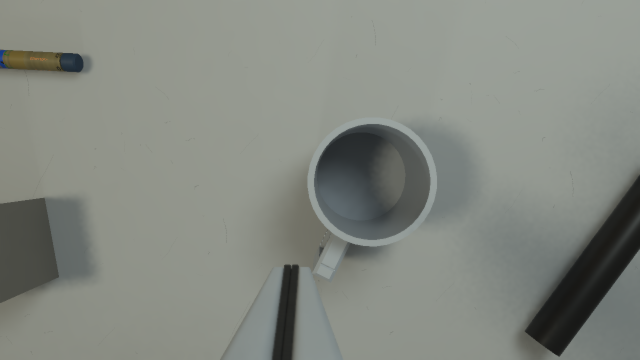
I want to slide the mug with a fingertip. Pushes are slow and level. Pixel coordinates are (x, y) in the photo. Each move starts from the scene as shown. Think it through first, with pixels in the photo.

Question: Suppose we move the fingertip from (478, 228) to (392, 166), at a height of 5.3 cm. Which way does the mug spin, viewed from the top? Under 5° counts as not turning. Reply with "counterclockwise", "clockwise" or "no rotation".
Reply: Center of mass: (360, 187)
Looking along the push, its line passes 2.1 cm right of the center of mass.
Pushing on the right turns it counterclockwise.
Answer: counterclockwise

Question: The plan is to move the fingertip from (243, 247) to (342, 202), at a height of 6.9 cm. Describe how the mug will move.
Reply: Center of mass: (360, 187)
The line of the push goes through the center of mass.
That leaves almost no lever to turn it.
Answer: It slides along with almost no turn.

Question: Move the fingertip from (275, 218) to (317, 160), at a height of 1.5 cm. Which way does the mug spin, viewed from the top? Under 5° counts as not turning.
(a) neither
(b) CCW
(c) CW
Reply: Center of mass: (360, 187)
Looking along the push, its line passes 3.2 cm left of the center of mass.
Pushing on the left turns it clockwise.
Answer: c

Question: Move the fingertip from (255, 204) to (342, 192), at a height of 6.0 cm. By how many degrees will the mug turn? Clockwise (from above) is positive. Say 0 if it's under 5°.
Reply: Center of mass: (360, 187)
The line of the push goes through the center of mass.
That leaves almost no lever to turn it.
Answer: 0

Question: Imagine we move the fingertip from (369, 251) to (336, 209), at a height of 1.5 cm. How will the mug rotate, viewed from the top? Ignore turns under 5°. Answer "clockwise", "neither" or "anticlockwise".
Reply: Center of mass: (360, 187)
Looking along the push, its line passes 2.1 cm left of the center of mass.
Pushing on the left turns it clockwise.
Answer: clockwise

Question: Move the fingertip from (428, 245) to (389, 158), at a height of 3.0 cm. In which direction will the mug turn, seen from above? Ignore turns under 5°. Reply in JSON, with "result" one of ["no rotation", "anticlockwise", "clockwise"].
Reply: Center of mass: (360, 187)
Looking along the push, its line passes 2.5 cm right of the center of mass.
Pushing on the right turns it counterclockwise.
Answer: {"result": "anticlockwise"}

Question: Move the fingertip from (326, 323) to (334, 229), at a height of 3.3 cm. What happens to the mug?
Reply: Center of mass: (360, 187)
Looking along the push, its line passes 1.4 cm left of the center of mass.
Pushing on the left turns it clockwise.
Answer: It slides, and turns clockwise by about 10° (seen from above).
